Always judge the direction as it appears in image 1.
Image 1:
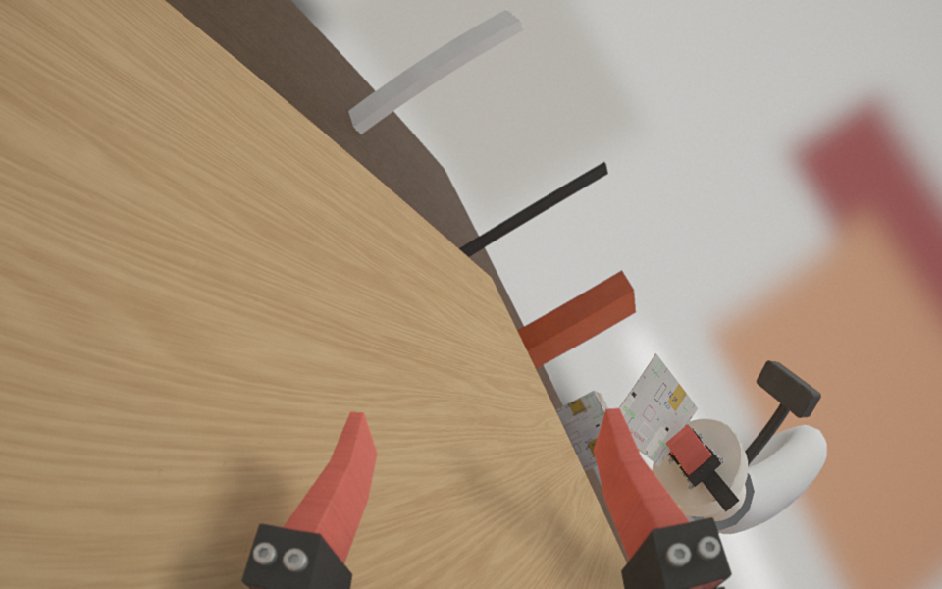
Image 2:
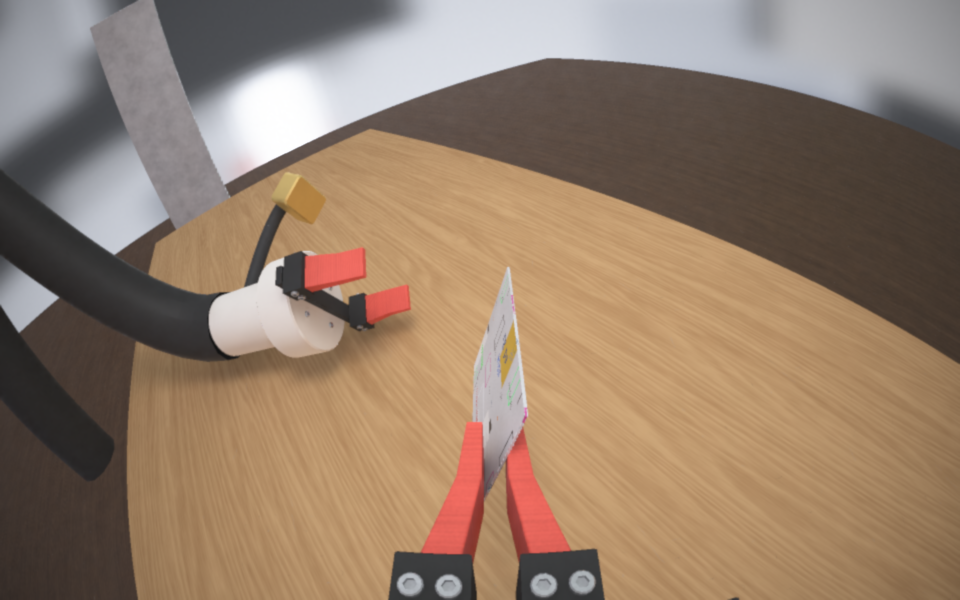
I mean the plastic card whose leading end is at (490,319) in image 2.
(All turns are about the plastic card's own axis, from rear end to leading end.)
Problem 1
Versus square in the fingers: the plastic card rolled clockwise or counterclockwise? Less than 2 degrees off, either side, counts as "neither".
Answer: counterclockwise
